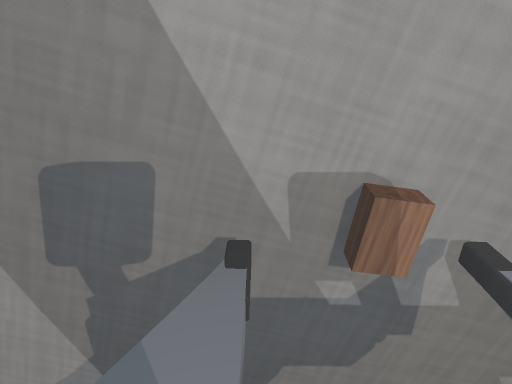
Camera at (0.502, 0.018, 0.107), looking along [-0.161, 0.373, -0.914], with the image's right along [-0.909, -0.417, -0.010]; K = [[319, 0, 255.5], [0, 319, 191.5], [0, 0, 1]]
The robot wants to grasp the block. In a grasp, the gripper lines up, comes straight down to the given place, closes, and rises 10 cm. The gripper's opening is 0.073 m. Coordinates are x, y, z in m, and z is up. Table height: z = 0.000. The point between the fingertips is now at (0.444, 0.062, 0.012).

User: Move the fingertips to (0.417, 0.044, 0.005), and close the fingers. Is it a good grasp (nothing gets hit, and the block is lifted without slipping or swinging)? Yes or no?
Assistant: Yes
